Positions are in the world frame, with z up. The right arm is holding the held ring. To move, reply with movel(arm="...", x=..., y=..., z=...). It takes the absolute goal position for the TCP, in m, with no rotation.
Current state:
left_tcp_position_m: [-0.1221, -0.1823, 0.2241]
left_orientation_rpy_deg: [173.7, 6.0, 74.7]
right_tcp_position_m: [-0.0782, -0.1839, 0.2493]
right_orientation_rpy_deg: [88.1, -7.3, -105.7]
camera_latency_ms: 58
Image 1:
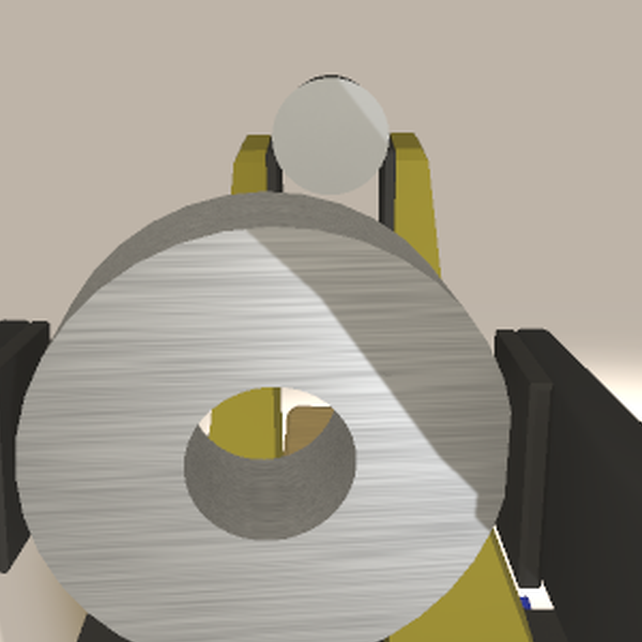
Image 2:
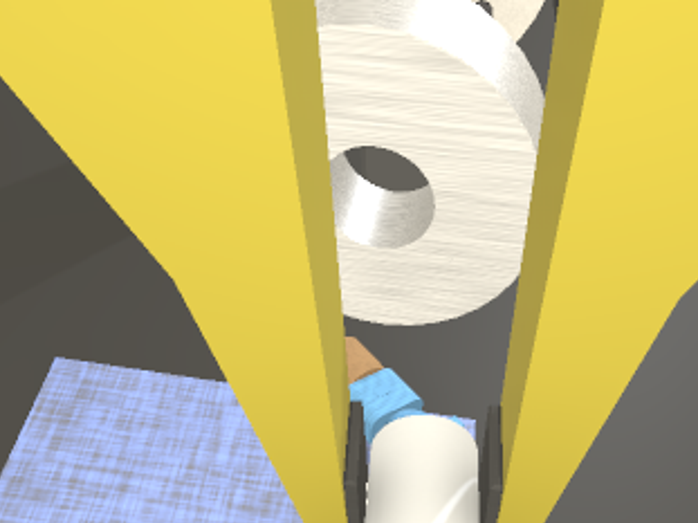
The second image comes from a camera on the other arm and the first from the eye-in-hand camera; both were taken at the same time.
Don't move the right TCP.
movel(arm="right", x=-0.0782, y=-0.1839, z=0.2493)
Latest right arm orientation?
[88.1, -7.3, -105.7]
